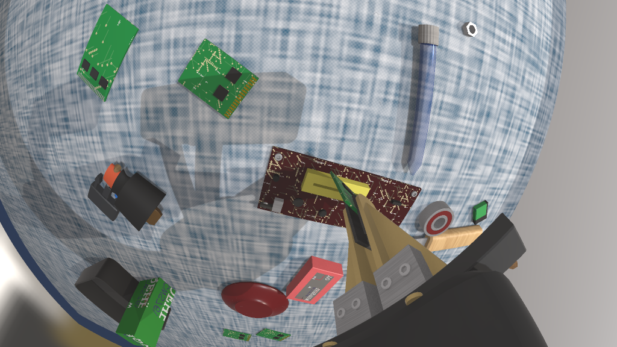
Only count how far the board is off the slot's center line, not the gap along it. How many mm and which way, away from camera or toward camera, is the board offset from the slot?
2 mm toward the camera.

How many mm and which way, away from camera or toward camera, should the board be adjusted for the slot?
2 mm away from the camera.

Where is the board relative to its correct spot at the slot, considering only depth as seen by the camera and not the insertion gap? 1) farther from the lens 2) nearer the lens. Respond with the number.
2

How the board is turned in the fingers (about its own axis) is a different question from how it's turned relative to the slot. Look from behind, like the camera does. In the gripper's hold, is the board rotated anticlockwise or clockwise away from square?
It's rotated clockwise by 9 degrees.

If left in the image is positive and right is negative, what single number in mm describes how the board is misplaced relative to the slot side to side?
-7 mm

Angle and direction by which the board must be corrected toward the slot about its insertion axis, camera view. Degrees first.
28° counterclockwise

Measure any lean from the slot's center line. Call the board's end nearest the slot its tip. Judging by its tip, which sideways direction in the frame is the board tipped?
Left

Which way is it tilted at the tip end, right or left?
left

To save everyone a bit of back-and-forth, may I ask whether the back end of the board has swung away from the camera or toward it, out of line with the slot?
Toward
